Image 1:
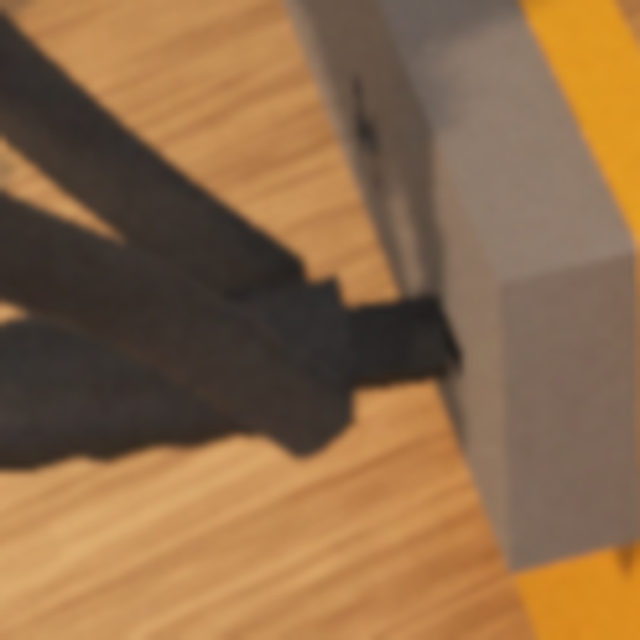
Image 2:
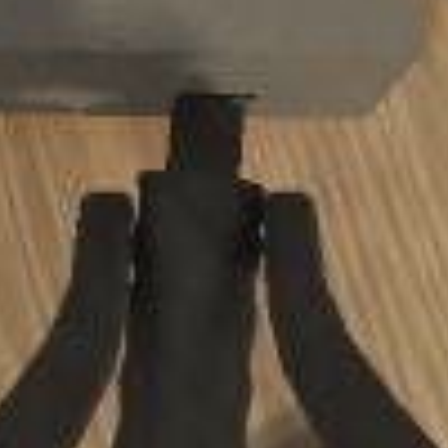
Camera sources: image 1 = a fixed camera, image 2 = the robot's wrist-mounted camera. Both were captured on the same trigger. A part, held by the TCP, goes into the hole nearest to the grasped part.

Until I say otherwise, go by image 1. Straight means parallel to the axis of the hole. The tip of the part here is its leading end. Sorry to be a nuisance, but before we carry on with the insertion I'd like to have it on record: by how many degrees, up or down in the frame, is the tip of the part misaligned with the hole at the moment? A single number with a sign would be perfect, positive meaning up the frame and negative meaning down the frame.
-6°

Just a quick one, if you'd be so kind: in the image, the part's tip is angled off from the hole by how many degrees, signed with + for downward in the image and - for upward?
+6°
